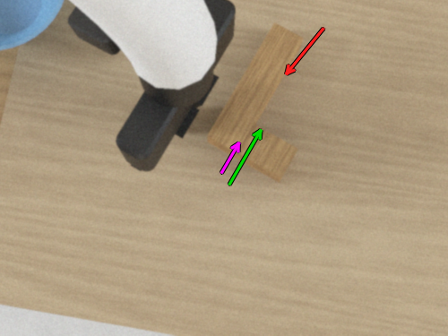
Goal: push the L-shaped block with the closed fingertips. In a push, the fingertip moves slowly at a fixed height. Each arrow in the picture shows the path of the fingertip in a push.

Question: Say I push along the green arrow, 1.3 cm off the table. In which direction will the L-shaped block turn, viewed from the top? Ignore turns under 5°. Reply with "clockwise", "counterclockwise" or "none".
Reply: counterclockwise
